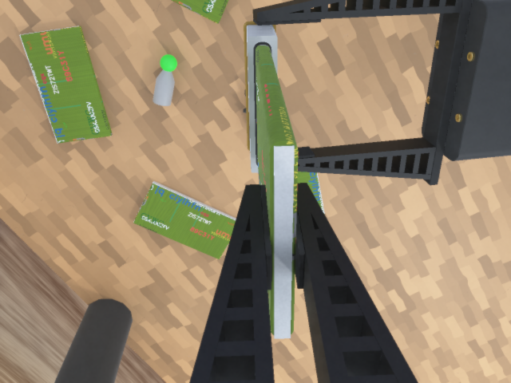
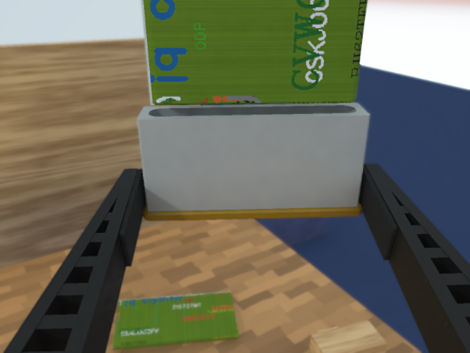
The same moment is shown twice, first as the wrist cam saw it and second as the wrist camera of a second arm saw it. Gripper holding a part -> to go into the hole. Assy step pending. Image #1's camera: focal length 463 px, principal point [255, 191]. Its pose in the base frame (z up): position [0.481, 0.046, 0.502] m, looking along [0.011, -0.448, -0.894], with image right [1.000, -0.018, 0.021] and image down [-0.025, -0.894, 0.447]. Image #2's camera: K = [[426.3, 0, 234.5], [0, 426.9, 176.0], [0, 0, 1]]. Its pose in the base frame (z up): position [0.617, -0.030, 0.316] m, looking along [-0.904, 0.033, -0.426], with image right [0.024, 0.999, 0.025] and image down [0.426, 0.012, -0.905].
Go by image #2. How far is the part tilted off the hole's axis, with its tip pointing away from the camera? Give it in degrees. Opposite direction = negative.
0

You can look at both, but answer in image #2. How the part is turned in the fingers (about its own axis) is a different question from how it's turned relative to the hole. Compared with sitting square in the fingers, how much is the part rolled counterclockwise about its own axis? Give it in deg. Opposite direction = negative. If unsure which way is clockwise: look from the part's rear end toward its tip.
0

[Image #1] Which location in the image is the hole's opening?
[263, 109]

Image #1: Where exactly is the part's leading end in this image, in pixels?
[263, 110]

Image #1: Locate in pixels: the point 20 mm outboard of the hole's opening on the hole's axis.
[265, 123]

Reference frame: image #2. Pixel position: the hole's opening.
[252, 110]

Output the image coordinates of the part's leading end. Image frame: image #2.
[253, 101]

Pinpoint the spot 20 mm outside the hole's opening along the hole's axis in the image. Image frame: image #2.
[253, 44]

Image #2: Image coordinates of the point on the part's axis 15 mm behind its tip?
[254, 51]

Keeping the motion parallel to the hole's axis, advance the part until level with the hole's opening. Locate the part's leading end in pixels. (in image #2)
[253, 110]

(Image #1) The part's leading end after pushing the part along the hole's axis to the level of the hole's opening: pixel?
[263, 108]
